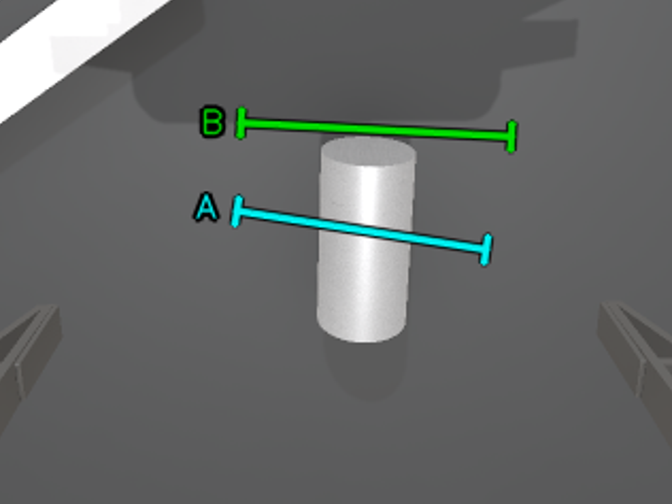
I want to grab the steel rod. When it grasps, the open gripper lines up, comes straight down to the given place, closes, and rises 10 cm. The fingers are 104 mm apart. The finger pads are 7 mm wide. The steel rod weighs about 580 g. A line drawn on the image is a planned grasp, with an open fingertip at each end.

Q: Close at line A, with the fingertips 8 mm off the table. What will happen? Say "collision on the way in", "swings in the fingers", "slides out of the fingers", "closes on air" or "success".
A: success
